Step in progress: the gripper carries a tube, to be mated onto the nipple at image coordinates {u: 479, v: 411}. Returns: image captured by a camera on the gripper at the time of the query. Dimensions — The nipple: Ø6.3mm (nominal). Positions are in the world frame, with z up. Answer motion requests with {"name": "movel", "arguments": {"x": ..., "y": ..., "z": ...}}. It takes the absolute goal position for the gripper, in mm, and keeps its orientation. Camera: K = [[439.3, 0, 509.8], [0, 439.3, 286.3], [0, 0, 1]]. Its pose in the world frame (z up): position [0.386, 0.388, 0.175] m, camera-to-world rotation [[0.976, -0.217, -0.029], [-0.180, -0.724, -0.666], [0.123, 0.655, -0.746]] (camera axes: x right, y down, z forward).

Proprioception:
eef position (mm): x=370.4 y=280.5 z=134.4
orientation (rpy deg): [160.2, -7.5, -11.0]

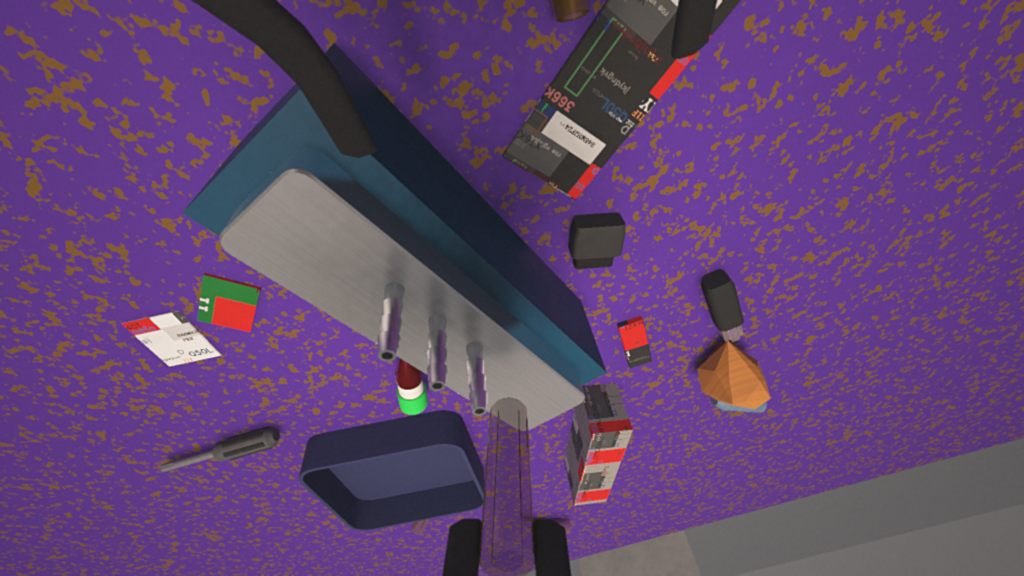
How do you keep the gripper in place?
{"name": "movel", "arguments": {"x": 370.4, "y": 280.5, "z": 134.4}}
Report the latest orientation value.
[160.2, -7.5, -11.0]
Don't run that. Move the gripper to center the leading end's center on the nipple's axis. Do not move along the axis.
{"name": "movel", "arguments": {"x": 360.8, "y": 279.2, "z": 134.4}}
